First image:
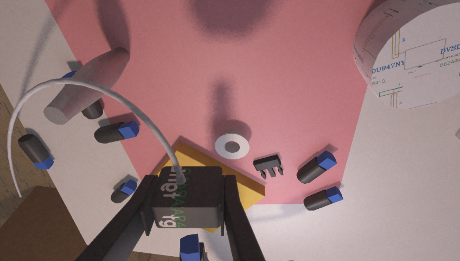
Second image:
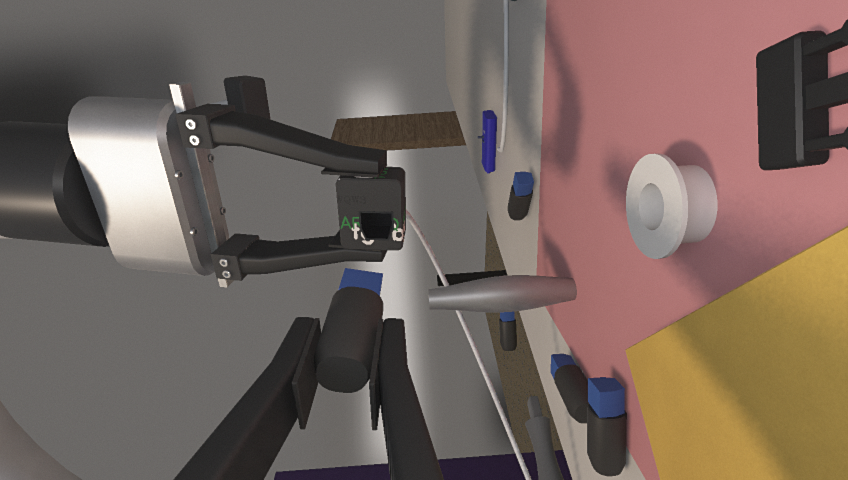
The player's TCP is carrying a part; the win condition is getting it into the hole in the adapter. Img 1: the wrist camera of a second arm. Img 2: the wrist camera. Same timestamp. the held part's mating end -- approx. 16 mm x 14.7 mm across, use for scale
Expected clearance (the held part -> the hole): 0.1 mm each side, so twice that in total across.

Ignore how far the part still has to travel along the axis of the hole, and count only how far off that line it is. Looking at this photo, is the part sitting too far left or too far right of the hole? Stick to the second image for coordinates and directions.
It's sitting too far right.
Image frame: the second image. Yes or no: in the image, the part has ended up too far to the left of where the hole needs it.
No
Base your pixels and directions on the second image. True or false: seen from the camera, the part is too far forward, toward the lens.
False
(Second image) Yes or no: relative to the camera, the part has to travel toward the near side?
Yes
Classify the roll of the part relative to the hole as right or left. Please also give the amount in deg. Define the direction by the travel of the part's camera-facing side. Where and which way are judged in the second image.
8.9° right
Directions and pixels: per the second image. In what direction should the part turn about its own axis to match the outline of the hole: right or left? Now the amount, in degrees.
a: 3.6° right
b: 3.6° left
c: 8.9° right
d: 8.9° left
d
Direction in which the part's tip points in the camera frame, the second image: [0.00, -0.47, 0.88]
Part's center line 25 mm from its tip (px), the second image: (354, 322)
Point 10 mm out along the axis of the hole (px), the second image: (373, 234)
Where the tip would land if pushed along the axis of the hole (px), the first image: (181, 200)
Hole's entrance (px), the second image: (376, 225)
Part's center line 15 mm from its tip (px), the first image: (190, 253)
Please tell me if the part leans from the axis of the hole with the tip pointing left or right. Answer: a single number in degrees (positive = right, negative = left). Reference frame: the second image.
-2.1
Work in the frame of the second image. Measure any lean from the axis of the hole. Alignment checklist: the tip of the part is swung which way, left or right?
left
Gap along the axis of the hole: 52.7 mm
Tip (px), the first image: (189, 243)
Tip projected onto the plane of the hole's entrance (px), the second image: (379, 229)
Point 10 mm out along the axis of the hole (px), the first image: (185, 211)
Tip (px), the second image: (362, 284)
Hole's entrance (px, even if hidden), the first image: (184, 202)
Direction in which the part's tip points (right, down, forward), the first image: [0.00, -0.81, -0.59]
